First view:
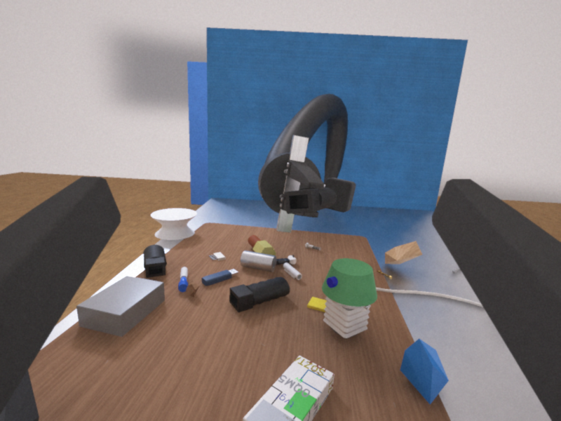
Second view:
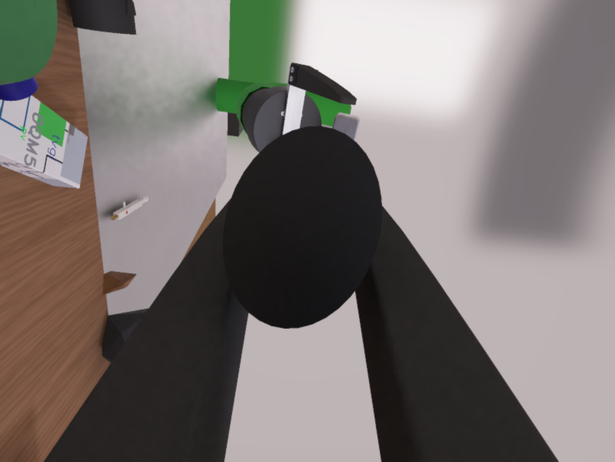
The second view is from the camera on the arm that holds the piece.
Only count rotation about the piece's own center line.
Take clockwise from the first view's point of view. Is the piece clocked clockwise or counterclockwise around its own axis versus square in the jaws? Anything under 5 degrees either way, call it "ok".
Counterclockwise

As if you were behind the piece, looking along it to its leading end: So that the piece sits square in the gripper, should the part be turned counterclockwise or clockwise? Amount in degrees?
Counterclockwise, 17.2 degrees

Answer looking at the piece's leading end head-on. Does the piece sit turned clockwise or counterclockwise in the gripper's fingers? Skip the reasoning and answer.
Counterclockwise

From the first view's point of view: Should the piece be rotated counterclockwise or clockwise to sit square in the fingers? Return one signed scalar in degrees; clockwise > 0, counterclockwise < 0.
+17.2

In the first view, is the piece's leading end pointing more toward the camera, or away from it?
Toward
